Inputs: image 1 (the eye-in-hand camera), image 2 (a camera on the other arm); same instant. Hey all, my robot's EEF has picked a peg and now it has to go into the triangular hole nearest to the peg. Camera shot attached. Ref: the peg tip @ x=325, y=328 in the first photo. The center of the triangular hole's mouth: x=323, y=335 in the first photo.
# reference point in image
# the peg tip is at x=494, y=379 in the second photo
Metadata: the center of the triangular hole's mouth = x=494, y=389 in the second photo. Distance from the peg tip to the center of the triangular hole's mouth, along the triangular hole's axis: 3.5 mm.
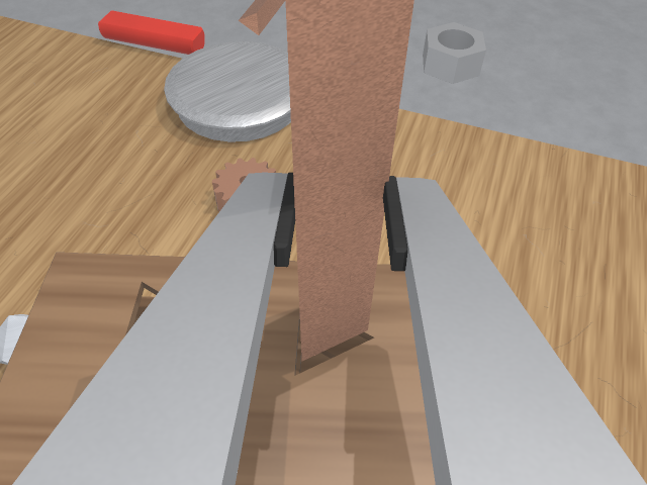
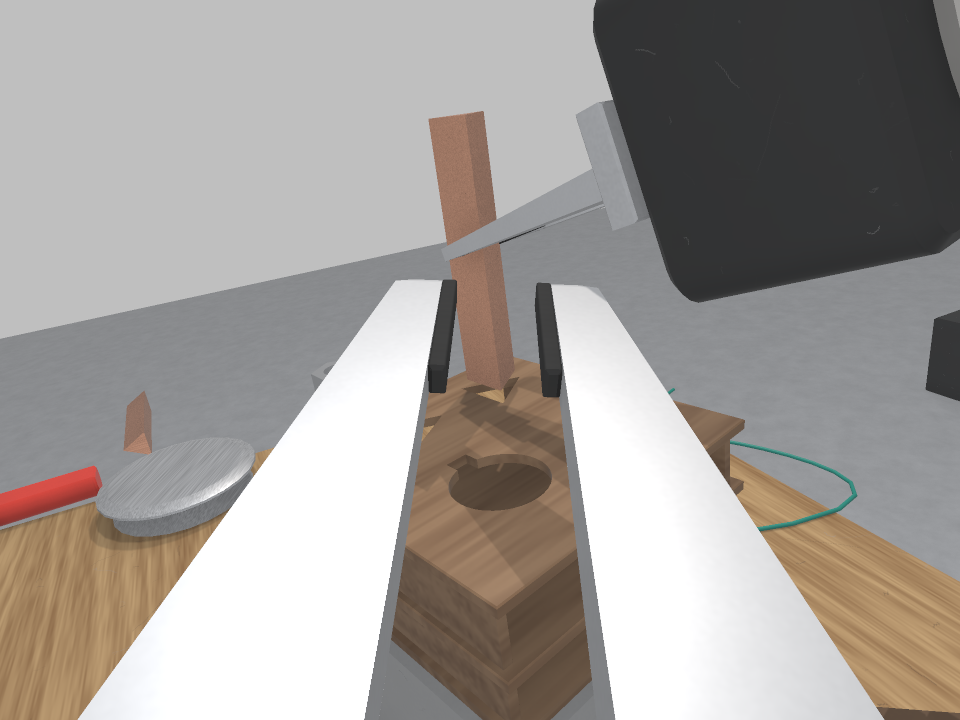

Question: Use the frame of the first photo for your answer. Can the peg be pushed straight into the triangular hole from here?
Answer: Yes. It's lined up and straight, so push it straight in.
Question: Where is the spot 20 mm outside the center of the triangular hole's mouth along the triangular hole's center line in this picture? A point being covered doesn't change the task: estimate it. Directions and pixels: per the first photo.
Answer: x=324, y=291
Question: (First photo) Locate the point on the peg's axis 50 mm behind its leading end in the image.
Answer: x=328, y=185
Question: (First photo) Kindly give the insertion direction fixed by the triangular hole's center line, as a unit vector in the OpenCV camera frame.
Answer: [-0.02, 0.63, 0.78]
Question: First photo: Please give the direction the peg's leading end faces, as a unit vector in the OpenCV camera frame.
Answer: [-0.02, 0.63, 0.78]
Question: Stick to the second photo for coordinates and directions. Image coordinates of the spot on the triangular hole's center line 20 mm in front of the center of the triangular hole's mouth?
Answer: x=487, y=337
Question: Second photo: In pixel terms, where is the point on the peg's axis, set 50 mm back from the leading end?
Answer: x=476, y=243
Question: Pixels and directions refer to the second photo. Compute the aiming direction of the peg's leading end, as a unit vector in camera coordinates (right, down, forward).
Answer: [0.13, 0.92, 0.36]
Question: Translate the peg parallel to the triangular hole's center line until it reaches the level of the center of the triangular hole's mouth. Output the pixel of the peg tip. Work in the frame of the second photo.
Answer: x=495, y=388
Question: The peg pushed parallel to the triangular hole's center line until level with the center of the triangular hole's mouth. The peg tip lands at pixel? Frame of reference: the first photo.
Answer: x=325, y=335
